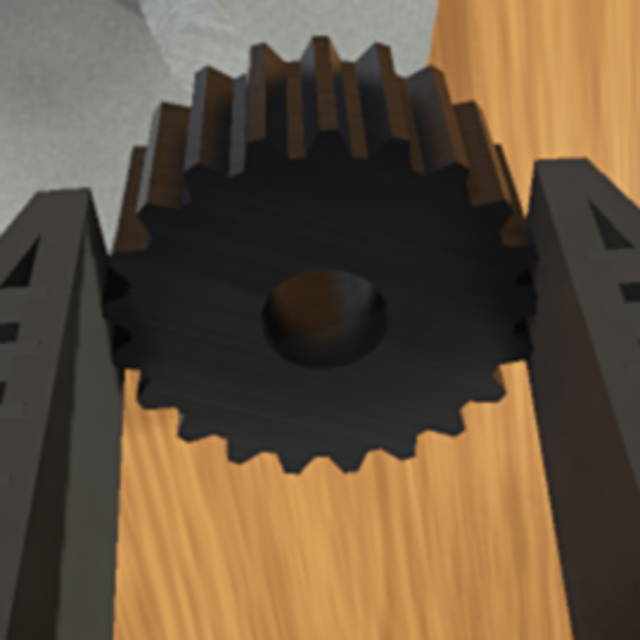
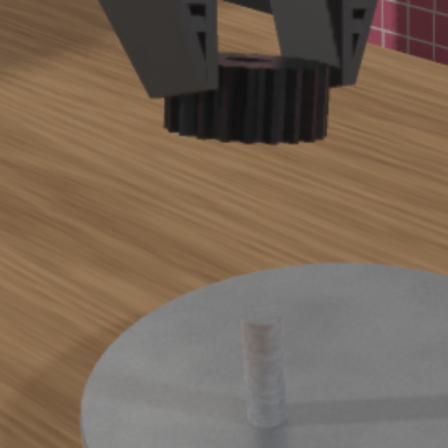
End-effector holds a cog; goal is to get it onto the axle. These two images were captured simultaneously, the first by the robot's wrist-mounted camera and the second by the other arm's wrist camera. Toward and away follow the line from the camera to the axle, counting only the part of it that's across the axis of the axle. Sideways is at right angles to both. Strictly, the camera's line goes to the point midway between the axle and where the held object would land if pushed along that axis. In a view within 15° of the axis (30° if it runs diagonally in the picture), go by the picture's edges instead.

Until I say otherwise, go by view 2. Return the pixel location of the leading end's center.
(245, 131)
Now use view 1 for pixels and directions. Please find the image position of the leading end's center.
(317, 211)
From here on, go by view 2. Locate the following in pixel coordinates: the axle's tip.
(261, 313)
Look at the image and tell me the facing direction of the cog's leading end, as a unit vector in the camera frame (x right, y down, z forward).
[-0.07, 0.97, 0.24]
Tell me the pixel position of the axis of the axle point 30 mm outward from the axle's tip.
(253, 172)
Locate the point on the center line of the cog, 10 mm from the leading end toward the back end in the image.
(248, 75)
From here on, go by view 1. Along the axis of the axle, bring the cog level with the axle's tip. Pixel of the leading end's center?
(219, 56)
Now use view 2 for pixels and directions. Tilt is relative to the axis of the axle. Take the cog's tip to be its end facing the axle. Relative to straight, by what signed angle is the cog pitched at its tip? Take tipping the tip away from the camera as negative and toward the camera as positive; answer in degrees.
+14.6°
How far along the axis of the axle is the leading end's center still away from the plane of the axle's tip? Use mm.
38.4 mm
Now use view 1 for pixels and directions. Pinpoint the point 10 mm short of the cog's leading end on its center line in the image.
(323, 295)
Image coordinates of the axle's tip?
(208, 57)
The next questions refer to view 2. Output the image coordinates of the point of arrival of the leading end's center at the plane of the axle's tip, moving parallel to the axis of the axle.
(256, 316)
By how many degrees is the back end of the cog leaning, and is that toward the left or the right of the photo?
5.9°, toward the right.
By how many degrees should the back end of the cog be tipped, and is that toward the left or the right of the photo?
5.9°, toward the left.
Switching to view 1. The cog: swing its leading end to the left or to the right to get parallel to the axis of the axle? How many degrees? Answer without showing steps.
15.7 degrees left
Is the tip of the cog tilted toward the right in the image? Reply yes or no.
yes
